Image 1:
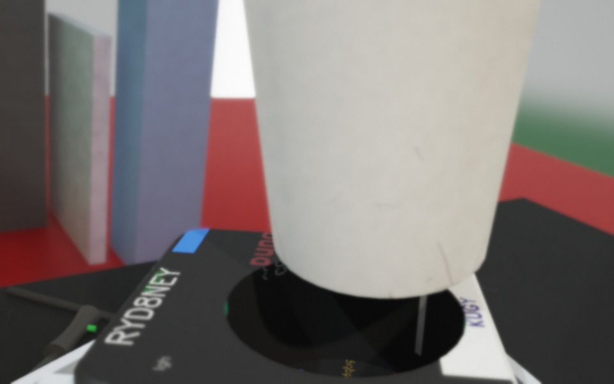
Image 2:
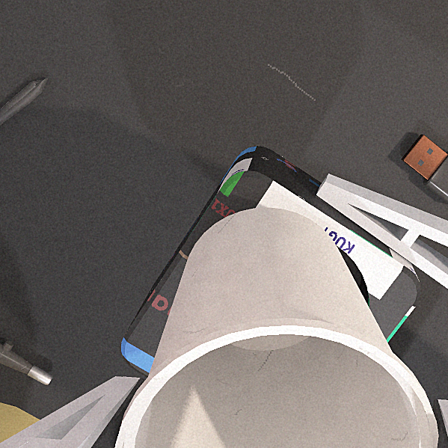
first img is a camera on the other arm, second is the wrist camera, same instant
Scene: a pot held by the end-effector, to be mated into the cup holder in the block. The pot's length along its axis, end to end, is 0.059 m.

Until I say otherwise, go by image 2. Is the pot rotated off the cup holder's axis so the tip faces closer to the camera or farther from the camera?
Closer
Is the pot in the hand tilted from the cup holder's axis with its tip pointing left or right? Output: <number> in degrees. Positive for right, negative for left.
-5
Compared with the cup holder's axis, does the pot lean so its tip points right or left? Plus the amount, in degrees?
Left, 5°
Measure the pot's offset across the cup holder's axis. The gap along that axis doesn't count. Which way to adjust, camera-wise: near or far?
Far.
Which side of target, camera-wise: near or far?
Near.
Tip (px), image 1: [377, 235]
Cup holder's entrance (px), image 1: [344, 304]
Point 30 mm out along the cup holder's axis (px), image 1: [353, 122]
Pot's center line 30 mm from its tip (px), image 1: [384, 63]
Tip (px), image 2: [265, 282]
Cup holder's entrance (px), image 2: [289, 307]
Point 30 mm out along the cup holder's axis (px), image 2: [287, 367]
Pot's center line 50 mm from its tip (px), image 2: [277, 425]
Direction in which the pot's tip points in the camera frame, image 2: [-0.10, -0.37, 0.92]
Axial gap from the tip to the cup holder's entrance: 8.3 mm
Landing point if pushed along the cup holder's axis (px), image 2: [267, 270]
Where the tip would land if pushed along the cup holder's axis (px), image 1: [374, 278]
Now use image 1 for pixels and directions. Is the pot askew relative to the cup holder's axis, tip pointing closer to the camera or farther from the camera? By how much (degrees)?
Farther, 7°
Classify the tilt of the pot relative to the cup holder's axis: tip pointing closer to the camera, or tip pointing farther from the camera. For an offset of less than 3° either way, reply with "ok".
Farther
